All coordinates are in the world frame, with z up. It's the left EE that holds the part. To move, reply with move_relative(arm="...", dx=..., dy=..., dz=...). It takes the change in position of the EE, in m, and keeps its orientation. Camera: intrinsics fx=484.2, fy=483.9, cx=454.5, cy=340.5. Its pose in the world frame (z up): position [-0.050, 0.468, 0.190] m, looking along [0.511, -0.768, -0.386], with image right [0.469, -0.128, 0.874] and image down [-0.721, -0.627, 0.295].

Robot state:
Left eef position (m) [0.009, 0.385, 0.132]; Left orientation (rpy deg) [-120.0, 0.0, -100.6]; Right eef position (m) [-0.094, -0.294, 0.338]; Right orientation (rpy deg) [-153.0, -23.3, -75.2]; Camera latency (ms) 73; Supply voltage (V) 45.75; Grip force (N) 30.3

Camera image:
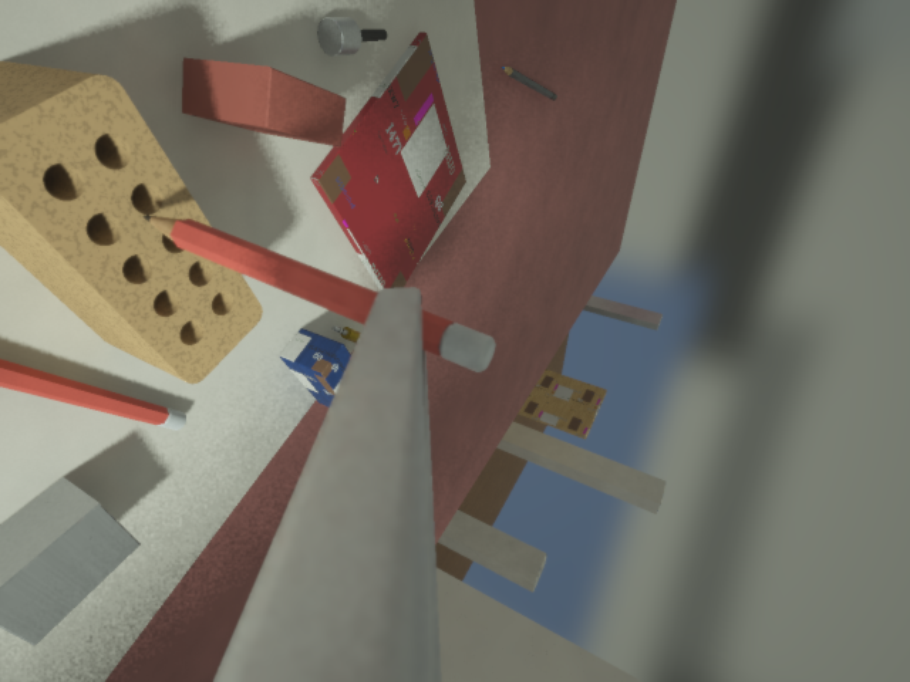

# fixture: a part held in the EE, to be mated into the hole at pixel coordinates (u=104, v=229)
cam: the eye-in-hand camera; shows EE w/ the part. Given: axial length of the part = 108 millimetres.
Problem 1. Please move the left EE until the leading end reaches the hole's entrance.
move_relative(arm="left", dx=-0.010, dy=0.002, dz=-0.002)
